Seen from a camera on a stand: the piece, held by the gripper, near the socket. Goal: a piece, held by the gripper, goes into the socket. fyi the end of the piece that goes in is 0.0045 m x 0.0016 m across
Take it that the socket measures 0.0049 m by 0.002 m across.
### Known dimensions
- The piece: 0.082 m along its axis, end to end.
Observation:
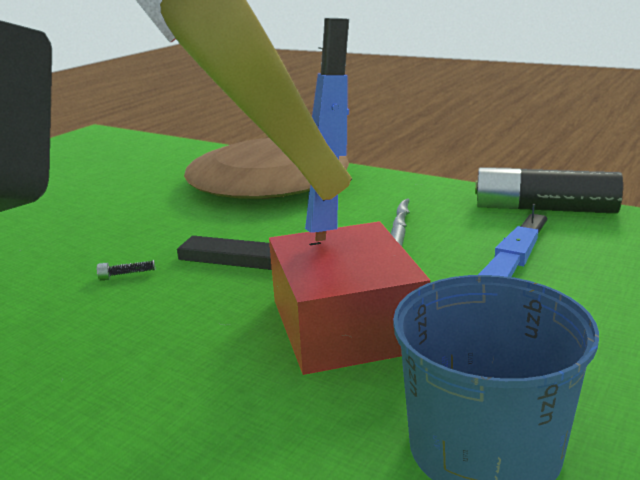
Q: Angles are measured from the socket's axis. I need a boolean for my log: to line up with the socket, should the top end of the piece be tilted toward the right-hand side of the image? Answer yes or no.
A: no
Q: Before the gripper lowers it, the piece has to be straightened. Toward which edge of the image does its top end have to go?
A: Left
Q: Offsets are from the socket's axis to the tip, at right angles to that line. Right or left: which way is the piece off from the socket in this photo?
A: It's off to the right.
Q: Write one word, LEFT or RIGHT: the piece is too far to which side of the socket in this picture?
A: RIGHT
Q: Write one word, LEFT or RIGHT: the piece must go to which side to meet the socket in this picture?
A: LEFT
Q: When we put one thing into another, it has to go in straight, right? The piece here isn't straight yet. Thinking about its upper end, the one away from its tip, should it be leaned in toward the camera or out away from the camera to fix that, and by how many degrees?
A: In toward the camera, 2 degrees.
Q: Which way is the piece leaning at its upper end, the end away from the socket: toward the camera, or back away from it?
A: Back away from it
